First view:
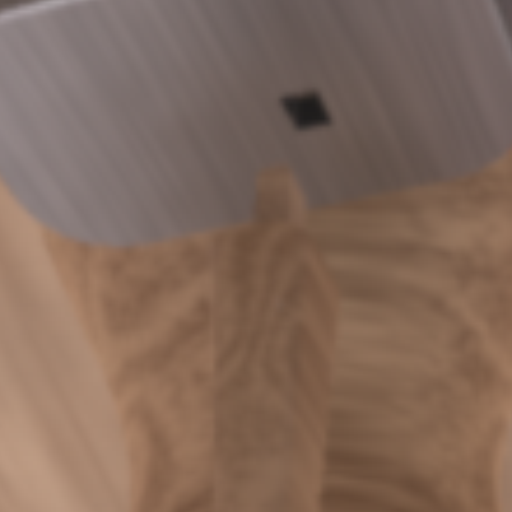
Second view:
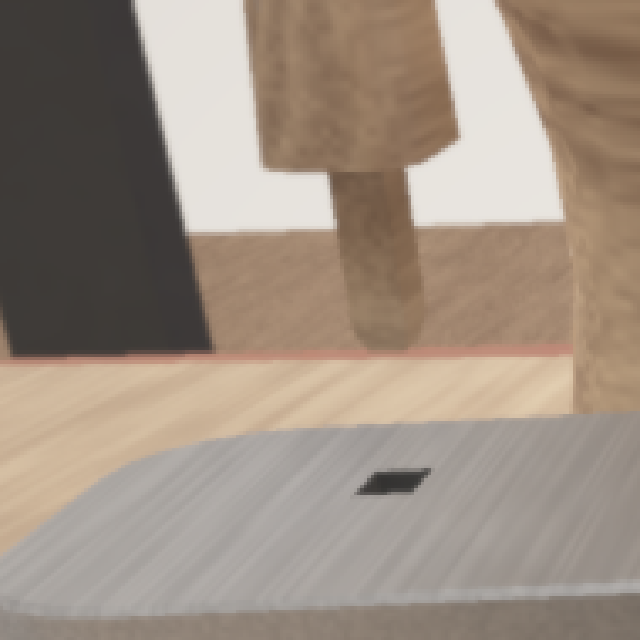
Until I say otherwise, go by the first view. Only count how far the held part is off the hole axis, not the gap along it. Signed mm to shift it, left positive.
-1.9 mm

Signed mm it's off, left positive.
1.9 mm

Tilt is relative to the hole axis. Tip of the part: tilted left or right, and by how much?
Right by 2°
